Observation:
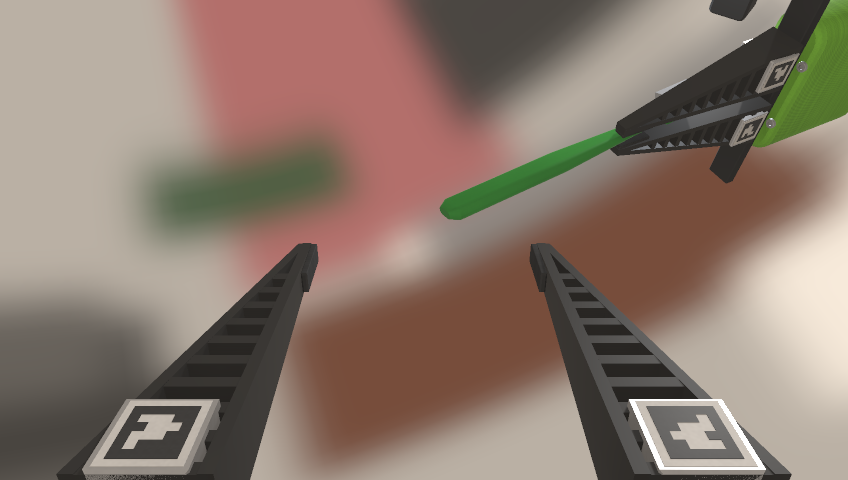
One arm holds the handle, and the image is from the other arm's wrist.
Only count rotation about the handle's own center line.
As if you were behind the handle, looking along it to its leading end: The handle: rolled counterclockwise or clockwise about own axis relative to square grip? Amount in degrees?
17.5° clockwise

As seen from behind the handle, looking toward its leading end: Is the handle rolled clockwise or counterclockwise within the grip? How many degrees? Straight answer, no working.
17.5° clockwise
